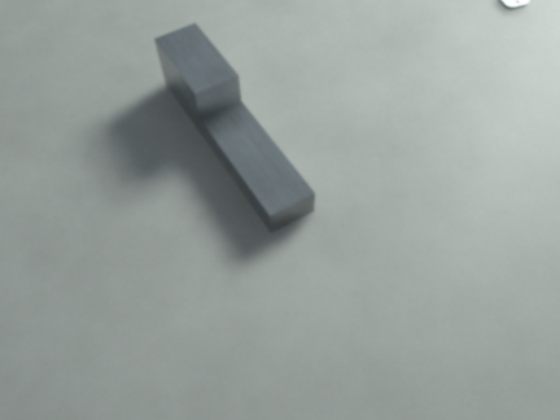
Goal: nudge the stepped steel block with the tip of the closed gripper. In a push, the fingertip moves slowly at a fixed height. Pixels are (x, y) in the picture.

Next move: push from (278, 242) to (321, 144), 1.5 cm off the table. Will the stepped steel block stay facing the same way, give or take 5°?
No.
